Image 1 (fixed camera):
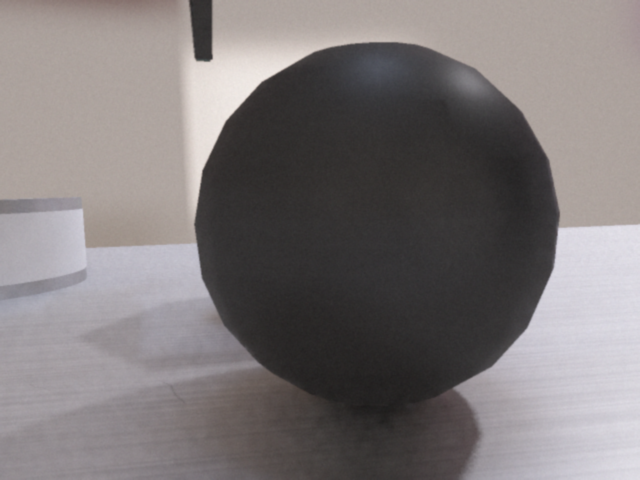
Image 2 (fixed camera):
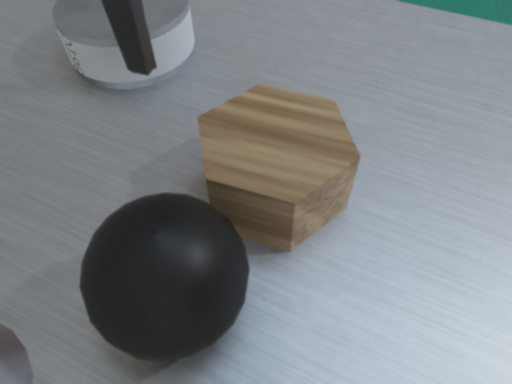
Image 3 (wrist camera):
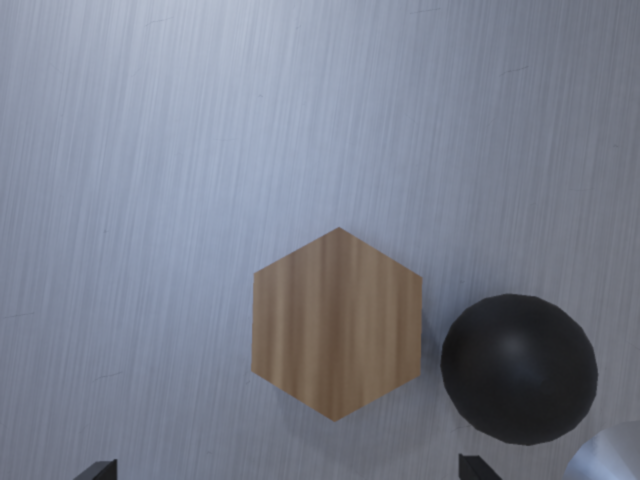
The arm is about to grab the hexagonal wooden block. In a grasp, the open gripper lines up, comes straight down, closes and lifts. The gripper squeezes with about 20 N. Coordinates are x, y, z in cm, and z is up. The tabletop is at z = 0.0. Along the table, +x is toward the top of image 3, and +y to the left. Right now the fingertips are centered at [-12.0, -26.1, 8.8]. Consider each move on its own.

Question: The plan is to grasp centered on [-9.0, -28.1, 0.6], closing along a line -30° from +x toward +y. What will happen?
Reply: It's held firmly, and lifts cleanly.

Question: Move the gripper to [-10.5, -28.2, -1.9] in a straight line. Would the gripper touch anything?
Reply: Yes.

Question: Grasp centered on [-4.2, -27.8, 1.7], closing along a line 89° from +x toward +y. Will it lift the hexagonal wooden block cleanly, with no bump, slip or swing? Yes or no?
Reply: No

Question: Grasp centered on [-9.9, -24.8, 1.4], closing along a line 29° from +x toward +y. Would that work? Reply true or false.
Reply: false

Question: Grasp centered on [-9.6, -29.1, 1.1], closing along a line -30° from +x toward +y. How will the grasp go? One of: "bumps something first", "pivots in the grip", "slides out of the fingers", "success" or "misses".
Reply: success

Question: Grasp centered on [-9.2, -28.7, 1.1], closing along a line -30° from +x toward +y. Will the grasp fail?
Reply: No.

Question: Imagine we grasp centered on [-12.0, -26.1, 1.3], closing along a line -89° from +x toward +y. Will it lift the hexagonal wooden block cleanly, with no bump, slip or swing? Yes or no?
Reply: No

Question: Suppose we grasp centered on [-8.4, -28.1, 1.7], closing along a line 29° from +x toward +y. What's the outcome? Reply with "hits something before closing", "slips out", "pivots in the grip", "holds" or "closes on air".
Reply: holds

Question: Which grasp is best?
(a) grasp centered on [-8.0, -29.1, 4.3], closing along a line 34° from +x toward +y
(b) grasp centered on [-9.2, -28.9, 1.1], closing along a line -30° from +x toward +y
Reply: (b)

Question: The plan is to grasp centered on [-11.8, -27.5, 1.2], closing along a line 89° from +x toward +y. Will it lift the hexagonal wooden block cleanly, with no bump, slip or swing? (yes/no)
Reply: no
